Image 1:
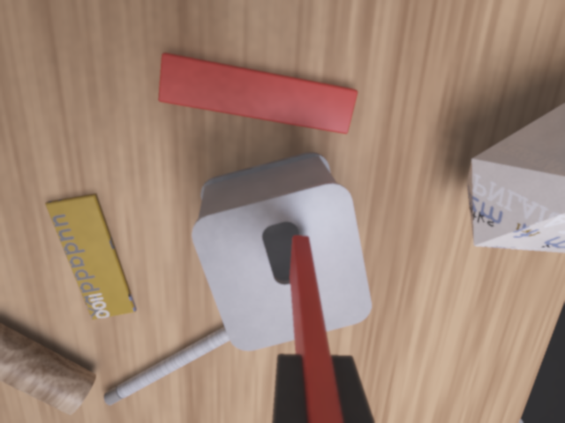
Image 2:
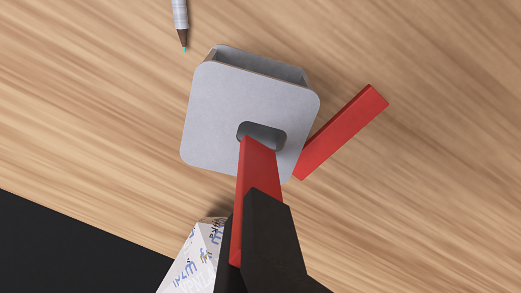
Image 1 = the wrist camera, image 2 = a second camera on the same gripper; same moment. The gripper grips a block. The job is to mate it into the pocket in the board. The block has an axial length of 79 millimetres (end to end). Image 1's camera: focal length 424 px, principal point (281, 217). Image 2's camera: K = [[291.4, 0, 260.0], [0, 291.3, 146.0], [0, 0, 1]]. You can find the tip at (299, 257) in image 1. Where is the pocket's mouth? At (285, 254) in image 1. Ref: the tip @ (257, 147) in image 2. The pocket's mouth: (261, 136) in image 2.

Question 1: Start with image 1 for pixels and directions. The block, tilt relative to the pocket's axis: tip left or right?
right
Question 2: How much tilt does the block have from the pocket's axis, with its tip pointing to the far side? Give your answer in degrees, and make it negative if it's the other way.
-0.1
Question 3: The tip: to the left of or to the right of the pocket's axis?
right
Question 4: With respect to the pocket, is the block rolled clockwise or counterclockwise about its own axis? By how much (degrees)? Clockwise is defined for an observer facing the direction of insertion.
clockwise, 16.6°
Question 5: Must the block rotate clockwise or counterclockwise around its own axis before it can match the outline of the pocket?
counterclockwise
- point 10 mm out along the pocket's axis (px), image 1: (288, 267)
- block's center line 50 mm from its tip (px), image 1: (311, 355)
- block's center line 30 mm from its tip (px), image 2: (259, 177)
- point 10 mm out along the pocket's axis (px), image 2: (261, 146)
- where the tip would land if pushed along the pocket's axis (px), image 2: (257, 143)
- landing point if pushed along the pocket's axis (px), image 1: (298, 252)
